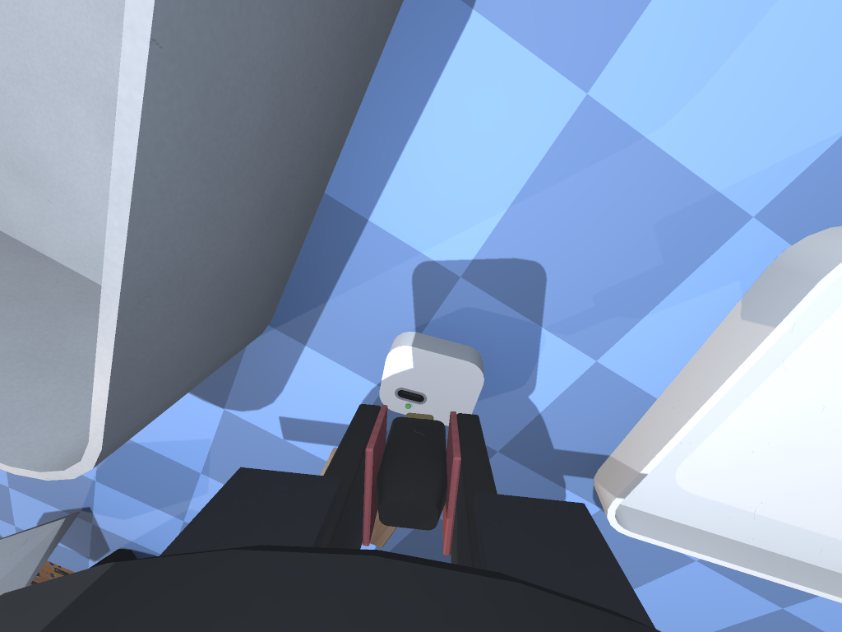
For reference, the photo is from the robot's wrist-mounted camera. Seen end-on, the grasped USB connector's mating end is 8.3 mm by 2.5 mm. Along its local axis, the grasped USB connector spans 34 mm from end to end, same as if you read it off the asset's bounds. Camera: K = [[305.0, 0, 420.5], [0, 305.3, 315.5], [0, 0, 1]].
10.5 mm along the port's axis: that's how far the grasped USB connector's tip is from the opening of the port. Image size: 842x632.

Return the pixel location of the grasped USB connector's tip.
(419, 417)
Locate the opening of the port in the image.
(410, 396)
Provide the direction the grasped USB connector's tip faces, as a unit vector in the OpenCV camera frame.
[0.06, -0.21, 0.98]
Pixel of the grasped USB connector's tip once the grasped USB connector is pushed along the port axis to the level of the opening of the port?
(424, 393)
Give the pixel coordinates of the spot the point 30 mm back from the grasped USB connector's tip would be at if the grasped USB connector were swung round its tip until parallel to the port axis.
(400, 521)
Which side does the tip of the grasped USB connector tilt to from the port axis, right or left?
left
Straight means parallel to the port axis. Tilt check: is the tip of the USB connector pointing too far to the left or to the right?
left
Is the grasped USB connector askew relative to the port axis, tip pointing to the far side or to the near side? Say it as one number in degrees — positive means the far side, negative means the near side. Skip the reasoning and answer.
13.5
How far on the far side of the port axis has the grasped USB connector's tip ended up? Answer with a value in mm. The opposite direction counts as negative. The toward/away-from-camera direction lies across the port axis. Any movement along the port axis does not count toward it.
-2.2
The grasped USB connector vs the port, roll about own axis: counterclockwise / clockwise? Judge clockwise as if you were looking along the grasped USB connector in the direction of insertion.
counterclockwise
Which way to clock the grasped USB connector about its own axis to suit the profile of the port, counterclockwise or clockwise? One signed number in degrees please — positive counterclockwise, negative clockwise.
-9.8
